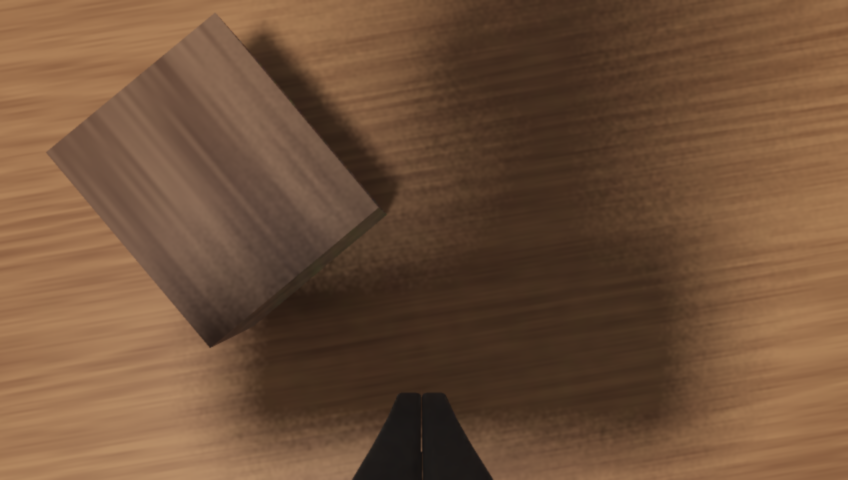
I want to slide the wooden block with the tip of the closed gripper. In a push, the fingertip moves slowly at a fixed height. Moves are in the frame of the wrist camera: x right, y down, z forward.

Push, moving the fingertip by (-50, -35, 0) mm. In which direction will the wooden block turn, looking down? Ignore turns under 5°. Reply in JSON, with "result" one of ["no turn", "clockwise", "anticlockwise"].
{"result": "clockwise"}

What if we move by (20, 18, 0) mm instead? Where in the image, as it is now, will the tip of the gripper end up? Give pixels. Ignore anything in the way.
(501, 472)

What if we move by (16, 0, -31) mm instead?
(506, 455)

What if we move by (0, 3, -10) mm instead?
(421, 428)

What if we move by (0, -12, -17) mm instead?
(421, 370)
